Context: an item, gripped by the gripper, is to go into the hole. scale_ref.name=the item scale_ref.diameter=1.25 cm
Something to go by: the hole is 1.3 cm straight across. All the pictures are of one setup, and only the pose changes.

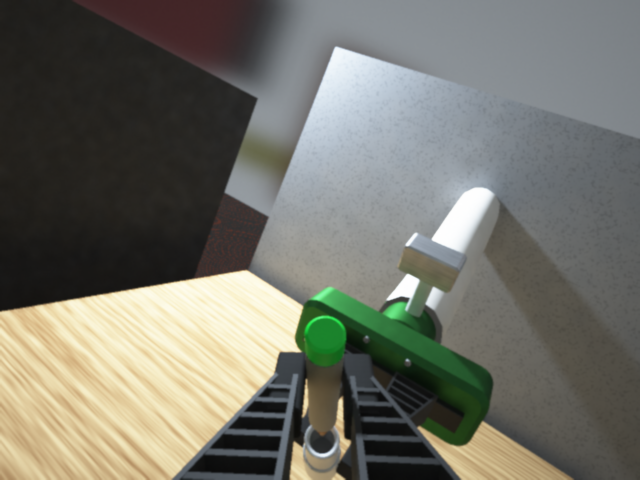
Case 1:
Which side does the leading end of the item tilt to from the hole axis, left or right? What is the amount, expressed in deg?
0 degrees

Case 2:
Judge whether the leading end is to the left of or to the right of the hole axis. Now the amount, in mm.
0.0 mm

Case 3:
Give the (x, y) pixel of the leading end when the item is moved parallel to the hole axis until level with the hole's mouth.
x=322, y=439

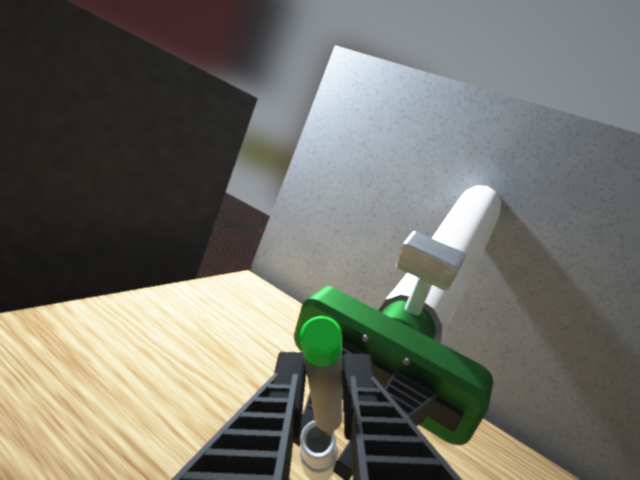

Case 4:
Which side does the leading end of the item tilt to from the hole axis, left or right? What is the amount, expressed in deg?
Right, 2 degrees

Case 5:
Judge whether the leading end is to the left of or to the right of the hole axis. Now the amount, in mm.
Right, 6.1 mm

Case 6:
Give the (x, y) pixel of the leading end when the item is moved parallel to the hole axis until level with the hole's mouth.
x=330, y=438

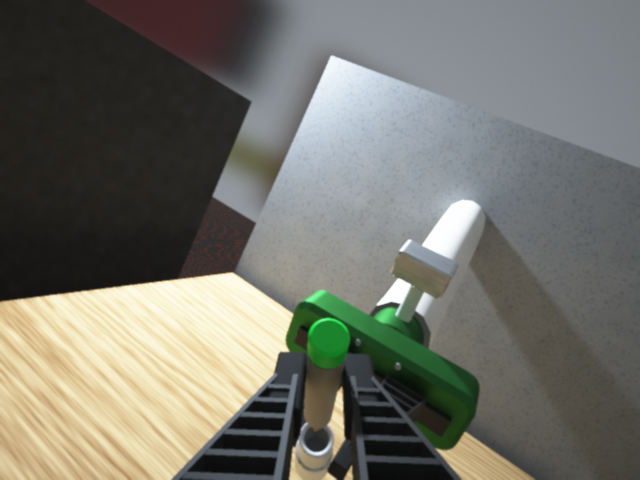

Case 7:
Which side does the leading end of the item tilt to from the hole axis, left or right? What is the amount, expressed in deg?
0 degrees

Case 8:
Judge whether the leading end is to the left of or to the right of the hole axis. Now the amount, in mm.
Left, 1.2 mm

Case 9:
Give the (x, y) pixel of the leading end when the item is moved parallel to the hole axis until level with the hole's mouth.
x=314, y=435
